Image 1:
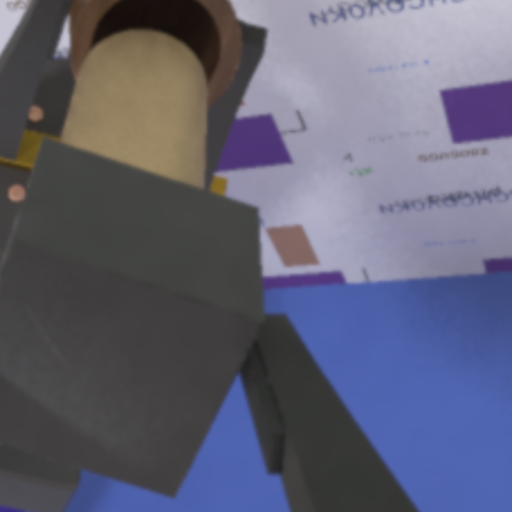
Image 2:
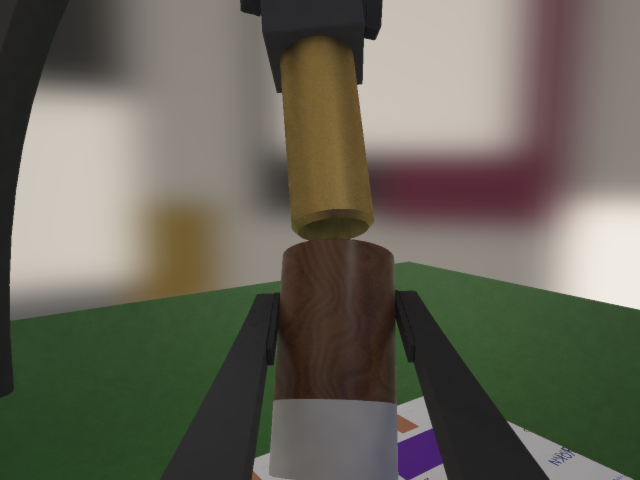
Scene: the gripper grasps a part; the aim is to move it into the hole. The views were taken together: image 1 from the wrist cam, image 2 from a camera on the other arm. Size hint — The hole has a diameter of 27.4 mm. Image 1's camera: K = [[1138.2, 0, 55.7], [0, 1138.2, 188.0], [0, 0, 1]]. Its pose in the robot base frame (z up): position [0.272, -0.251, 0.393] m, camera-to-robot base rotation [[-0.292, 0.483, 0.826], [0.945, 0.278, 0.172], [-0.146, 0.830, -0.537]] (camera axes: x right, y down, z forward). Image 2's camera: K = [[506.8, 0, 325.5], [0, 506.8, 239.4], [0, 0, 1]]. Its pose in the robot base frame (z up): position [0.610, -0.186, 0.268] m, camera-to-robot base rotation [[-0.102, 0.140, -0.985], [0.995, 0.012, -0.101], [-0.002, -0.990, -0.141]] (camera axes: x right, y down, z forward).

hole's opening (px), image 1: [155, 50]
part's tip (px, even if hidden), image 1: [142, 86]
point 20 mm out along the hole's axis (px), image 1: [163, 90]
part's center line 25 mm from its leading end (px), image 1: [133, 142]
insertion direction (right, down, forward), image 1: [0.00, -0.49, 0.87]
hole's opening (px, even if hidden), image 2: [338, 257]
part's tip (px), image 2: [333, 230]
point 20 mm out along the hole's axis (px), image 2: [339, 202]
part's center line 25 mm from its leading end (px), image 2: [326, 160]
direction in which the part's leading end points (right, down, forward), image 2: [0.09, 0.94, -0.32]
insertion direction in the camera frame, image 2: [-0.03, 0.93, -0.35]
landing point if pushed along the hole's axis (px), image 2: [333, 252]
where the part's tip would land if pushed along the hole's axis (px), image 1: [140, 72]
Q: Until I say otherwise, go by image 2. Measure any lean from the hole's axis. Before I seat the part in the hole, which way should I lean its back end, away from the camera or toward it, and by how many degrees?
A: Away from the camera, by 2 degrees.
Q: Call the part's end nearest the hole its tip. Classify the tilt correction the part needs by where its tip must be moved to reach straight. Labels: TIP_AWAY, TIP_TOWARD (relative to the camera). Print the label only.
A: TIP_TOWARD
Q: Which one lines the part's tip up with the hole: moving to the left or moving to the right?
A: right
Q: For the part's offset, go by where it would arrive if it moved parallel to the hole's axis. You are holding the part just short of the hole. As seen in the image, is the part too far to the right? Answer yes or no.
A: No
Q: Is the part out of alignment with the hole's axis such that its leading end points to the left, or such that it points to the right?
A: right
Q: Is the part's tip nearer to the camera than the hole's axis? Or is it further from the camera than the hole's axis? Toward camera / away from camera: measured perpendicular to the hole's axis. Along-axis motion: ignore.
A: nearer
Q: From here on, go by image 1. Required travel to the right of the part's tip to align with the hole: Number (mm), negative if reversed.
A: 4.0
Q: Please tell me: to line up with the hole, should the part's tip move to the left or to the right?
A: right
